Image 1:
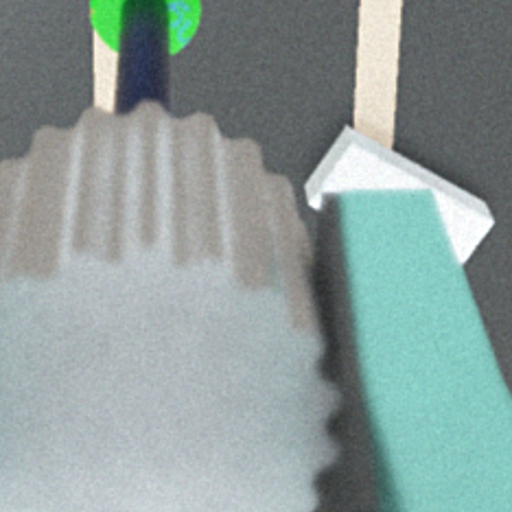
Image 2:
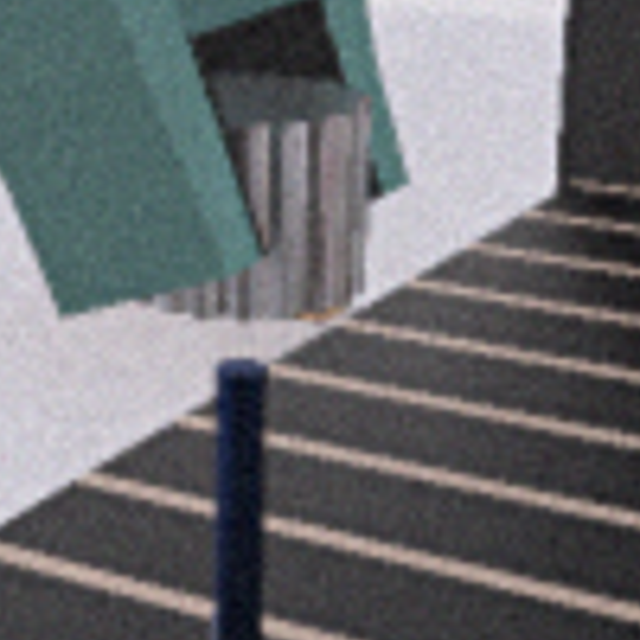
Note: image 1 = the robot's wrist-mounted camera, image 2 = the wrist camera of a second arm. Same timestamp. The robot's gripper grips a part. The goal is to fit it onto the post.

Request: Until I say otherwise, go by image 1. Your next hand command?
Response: It's lined up and straight, so push it straight on.
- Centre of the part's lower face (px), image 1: (138, 256)
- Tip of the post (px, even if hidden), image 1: (140, 195)
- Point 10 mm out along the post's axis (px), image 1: (138, 255)
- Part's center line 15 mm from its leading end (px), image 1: (135, 369)
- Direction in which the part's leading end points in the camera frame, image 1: [-0.02, -0.31, 0.95]
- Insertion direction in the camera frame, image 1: [-0.02, -0.31, 0.95]
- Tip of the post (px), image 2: (241, 366)
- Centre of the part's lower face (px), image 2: (241, 283)
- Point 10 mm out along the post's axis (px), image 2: (242, 283)
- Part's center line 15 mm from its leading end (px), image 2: (243, 154)
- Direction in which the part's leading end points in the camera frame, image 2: [0.03, 0.96, 0.29]
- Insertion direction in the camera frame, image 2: [0.03, 0.96, 0.29]
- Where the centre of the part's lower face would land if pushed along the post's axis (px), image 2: (240, 366)
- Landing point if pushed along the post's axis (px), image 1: (140, 196)
